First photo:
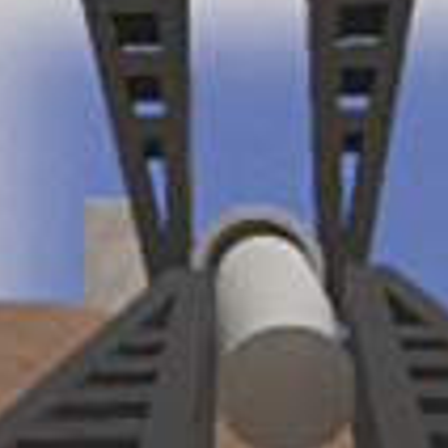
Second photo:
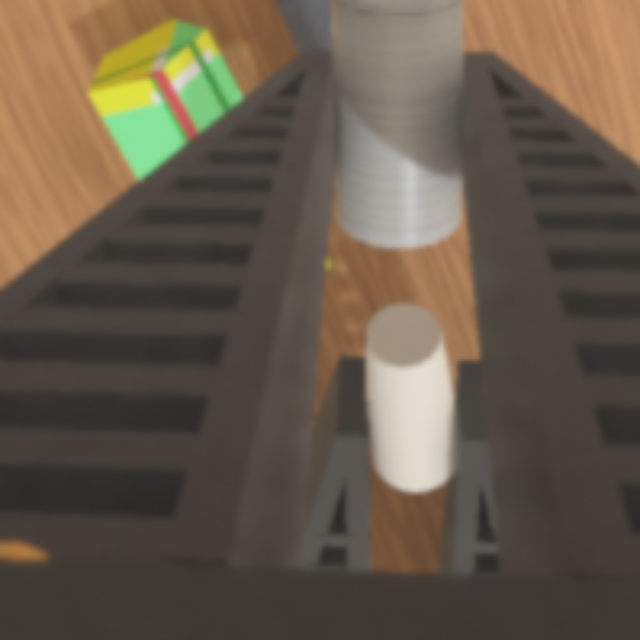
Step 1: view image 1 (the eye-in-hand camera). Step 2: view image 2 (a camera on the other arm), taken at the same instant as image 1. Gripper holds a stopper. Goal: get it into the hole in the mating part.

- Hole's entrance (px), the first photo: (256, 272)
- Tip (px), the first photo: (263, 280)
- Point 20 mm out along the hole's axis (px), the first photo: (256, 265)
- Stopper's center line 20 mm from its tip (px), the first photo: (278, 349)
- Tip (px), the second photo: (403, 335)
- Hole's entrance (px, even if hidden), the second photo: (398, 217)
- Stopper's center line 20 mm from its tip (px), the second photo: (411, 414)
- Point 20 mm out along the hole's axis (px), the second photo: (398, 347)
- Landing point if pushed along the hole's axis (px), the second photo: (403, 211)
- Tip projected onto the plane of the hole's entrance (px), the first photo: (262, 286)
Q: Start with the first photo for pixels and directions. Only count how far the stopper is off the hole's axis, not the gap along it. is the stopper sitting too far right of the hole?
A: yes
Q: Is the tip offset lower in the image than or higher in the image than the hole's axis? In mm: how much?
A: 1.6 mm lower
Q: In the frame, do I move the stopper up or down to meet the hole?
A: up
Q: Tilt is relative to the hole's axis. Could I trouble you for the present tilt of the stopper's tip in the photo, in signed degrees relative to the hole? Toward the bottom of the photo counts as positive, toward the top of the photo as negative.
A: -22°
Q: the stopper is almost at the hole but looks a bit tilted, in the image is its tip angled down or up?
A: its tip is angled up.
